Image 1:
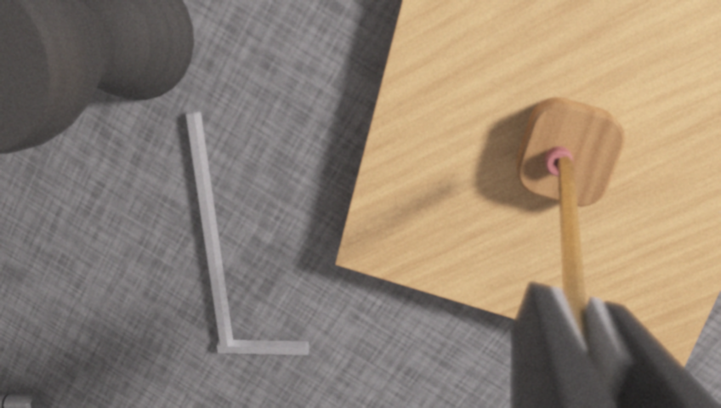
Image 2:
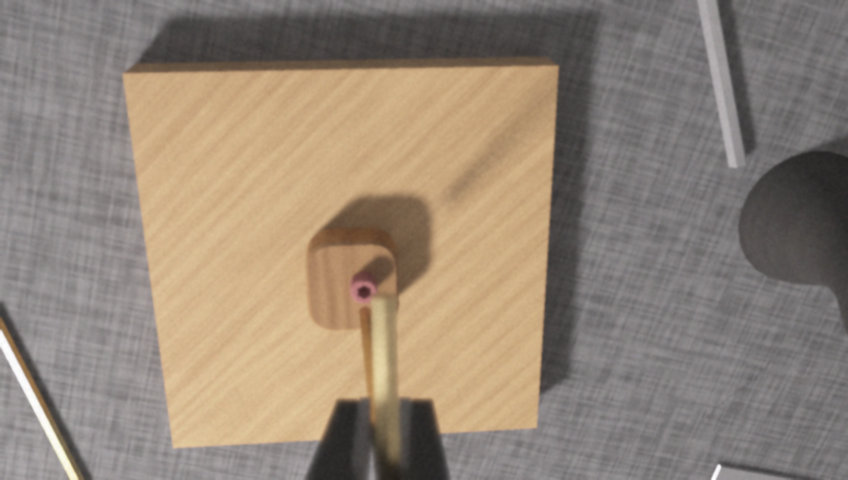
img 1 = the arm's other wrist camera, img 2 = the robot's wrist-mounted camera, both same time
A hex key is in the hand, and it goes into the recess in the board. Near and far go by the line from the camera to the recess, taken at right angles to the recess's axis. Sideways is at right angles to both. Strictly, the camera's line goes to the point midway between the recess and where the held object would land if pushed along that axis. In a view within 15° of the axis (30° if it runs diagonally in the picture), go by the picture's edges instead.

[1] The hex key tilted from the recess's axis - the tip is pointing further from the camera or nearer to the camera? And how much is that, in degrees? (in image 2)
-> 9° further
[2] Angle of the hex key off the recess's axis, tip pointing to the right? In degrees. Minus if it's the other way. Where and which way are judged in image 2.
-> -1
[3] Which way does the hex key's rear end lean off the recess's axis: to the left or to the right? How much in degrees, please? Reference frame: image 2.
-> 1° right
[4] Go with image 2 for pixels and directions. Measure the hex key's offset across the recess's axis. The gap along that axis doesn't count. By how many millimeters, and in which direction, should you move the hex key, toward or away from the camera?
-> 2.0 mm toward the camera
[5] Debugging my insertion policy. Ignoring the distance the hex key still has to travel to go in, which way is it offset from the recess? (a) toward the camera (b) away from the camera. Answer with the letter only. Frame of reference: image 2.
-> b
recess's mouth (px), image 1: (559, 164)
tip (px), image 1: (565, 162)
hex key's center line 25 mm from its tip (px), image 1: (568, 216)
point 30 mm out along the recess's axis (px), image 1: (574, 206)
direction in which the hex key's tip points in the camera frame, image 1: [0.22, -0.44, 0.87]
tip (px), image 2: (365, 312)
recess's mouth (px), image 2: (364, 292)
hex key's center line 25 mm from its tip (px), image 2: (370, 354)
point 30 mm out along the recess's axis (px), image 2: (368, 362)
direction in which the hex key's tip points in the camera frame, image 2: [-0.11, -0.22, 0.97]
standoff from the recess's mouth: 0.0058 m
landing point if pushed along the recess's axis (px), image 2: (364, 300)
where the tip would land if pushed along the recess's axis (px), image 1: (562, 155)
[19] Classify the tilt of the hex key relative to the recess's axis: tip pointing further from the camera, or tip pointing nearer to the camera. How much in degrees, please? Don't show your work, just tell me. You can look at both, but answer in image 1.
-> 7° nearer
